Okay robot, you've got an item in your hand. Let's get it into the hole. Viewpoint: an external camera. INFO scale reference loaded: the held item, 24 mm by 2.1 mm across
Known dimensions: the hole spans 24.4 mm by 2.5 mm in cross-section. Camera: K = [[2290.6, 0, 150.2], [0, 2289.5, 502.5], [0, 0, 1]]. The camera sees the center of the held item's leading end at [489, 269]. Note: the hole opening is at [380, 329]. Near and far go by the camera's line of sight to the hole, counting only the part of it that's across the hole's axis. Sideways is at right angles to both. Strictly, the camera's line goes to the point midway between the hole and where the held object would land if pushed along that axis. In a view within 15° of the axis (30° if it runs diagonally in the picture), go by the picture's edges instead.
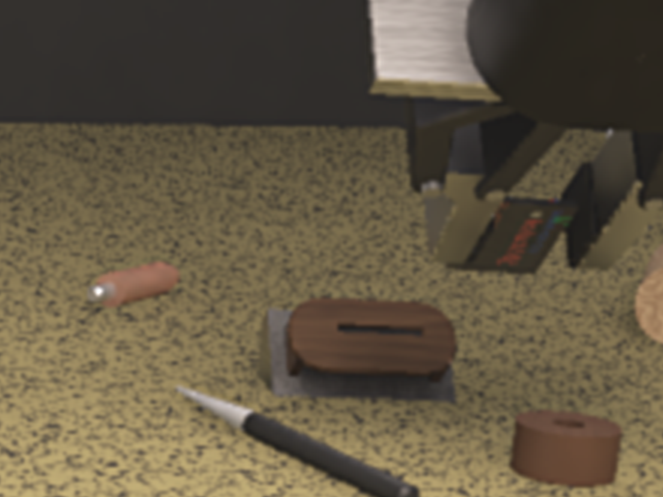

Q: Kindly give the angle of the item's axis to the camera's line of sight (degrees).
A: 37°
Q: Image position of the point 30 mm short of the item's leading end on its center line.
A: [528, 205]
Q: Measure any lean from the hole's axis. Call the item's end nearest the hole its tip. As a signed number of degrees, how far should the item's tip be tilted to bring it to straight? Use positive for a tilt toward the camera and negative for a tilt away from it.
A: -3°
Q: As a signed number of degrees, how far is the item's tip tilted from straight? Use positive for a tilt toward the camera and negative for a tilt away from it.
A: +3°
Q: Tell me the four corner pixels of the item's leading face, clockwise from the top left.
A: [443, 263], [533, 268], [534, 275], [444, 270]
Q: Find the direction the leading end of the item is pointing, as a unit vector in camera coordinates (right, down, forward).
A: [-0.19, 0.43, 0.88]
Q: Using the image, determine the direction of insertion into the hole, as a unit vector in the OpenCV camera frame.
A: [-0.17, 0.39, 0.91]
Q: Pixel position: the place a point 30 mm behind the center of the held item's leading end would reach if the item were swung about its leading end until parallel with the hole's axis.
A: [526, 209]
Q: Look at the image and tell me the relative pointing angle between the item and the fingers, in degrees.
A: 4°
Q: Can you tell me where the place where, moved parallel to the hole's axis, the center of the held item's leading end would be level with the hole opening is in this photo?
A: [436, 353]
